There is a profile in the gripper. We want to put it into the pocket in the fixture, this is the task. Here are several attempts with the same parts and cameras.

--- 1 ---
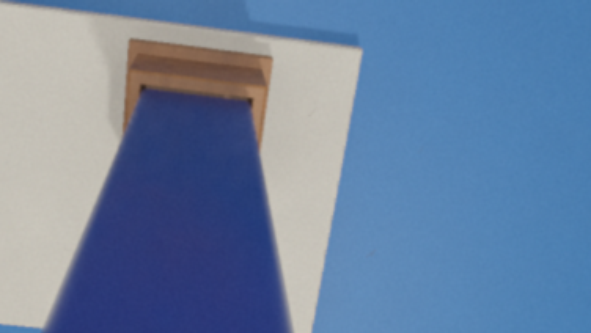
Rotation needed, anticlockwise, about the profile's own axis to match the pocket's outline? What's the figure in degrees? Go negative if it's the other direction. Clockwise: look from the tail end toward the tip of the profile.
0.0
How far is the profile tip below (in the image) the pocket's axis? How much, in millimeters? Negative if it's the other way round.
0

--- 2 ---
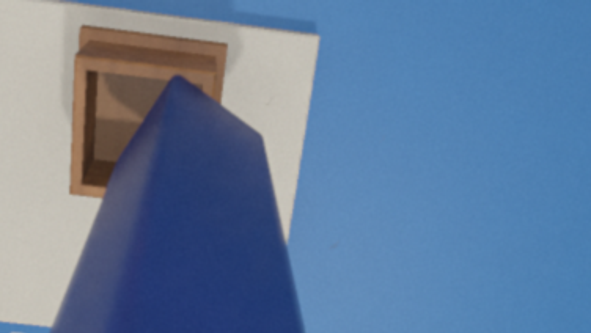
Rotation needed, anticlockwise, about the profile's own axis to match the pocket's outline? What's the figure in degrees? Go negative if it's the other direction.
+28.7
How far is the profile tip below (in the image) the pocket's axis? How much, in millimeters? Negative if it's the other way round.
+3

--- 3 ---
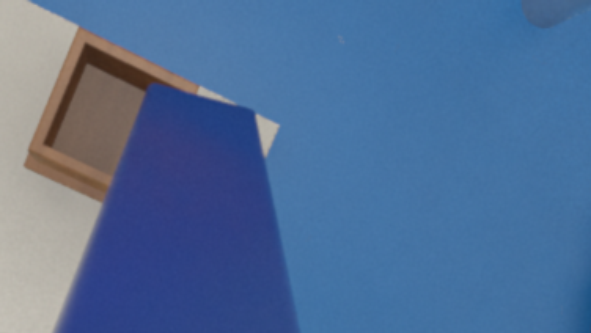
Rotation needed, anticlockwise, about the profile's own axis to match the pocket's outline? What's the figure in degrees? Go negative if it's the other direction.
-11.2
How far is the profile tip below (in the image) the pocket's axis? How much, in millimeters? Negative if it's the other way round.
+7

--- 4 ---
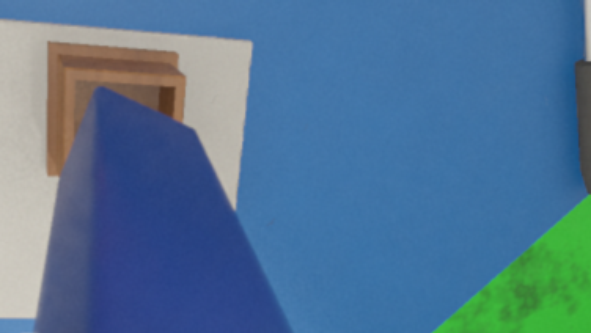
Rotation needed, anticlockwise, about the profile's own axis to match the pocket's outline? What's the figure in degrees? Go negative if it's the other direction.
+20.0
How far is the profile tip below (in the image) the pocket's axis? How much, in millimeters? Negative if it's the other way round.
-1
